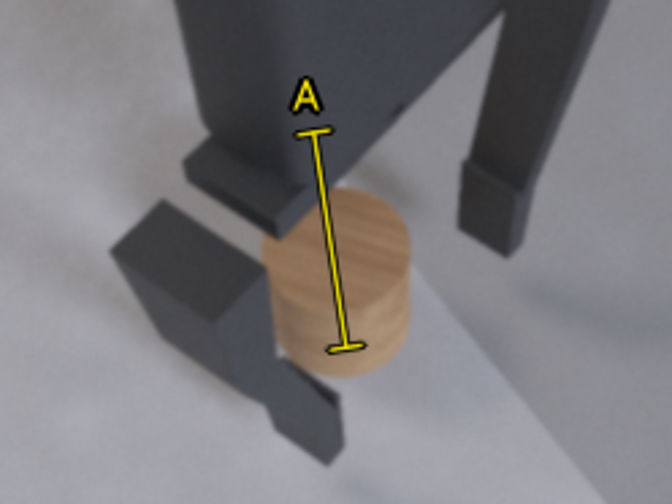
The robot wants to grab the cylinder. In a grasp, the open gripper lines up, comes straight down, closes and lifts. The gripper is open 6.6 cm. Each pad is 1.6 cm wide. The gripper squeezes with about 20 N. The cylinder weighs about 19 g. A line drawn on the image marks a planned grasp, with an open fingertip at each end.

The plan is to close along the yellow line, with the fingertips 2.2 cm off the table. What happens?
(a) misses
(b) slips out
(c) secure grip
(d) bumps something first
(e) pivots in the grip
c
